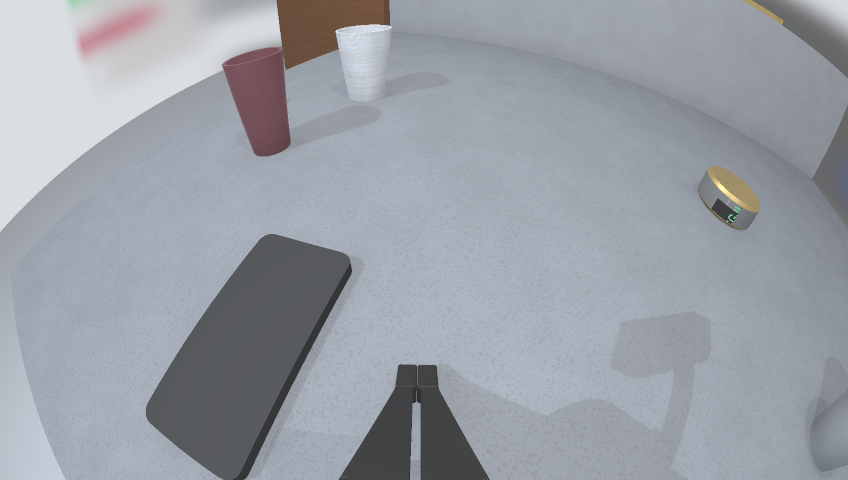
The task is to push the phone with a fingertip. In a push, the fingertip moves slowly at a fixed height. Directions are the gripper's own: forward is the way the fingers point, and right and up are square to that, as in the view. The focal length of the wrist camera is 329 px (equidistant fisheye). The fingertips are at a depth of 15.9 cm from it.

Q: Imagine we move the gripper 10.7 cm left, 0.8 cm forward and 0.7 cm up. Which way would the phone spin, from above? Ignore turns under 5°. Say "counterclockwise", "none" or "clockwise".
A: none

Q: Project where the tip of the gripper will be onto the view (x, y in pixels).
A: [235, 337]
